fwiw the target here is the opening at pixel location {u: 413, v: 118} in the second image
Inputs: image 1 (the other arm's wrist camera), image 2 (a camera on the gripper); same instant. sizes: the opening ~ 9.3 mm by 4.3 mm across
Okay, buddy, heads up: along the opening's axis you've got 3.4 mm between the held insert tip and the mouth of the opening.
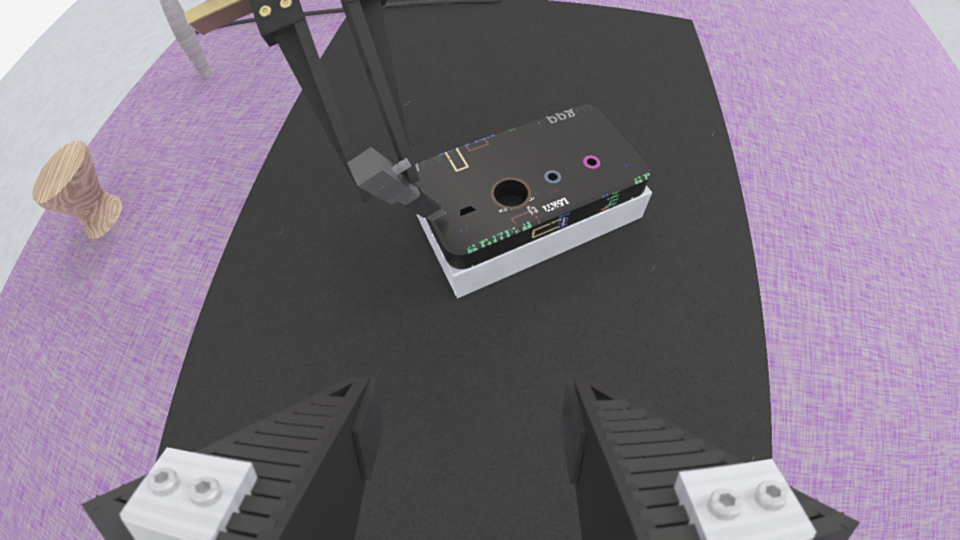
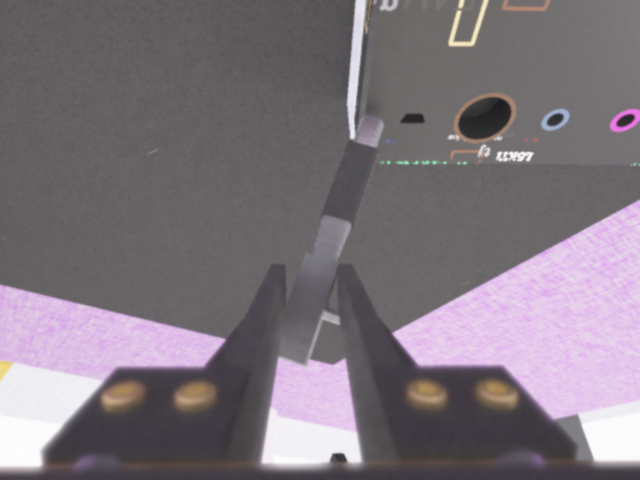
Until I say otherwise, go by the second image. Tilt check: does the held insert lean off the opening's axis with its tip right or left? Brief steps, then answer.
Tip at (372, 119)
50 mm back along its center line: (329, 243)
If it were straight, that would be at (388, 227)
The difference has a component of 64.8 px left
At about 3.3 px/mm, that's 64.8 / 3.3 = 19.6 mm
Its back end leans asin(19.6 / 50) = 23° that way, so its tip points right
Answer: right

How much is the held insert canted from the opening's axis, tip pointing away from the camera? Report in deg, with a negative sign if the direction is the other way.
-11

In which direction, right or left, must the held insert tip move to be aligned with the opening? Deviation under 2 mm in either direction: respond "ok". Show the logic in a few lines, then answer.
Tip at (372, 119), opening at (413, 118)
Gap along the axis ≈ 3.4 mm
Pushed straight in, it lands at (372, 113)
Its miss has a component of 39.6 px left
Scale that way ≈ 2.82 px/mm
Offset = 39.6 / 2.82 = 14.0 mm
Answer: right

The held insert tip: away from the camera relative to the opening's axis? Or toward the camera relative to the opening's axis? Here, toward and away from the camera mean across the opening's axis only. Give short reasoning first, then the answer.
The second image: tip at (372, 119), opening at (413, 118)
The first image: tip at (437, 214), opening at (466, 210)
Let g be the gap along the axis, d the offset away from the second image's camera, and s the offset to the right in the second image
s ≈ -14.1 mm
In the second image it looks -3.8 mm out along the axis: 0.62 g + 0.78 d + 0.05 s = -3.8
In the first image it looks -0.5 mm out along the axis: 0.59 g - 0.65 d + 0.48 s = -0.5
Solving: g = 3.3 mm, d = -6.6 mm
Answer: toward
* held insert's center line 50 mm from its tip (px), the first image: (403, 191)
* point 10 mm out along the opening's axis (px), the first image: (465, 199)
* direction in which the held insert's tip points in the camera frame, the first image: [0.21, 0.09, 0.97]
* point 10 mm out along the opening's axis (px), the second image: (417, 136)
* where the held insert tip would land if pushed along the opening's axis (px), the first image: (438, 218)
